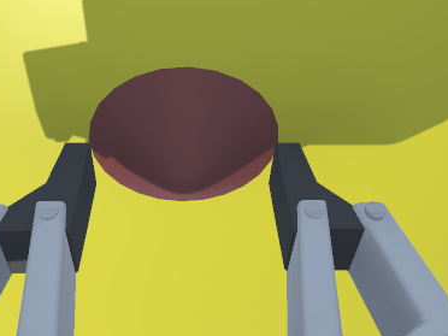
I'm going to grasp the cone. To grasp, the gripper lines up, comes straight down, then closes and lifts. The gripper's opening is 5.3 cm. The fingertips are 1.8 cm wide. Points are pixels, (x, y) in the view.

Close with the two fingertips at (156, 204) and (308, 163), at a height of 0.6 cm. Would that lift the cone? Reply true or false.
false
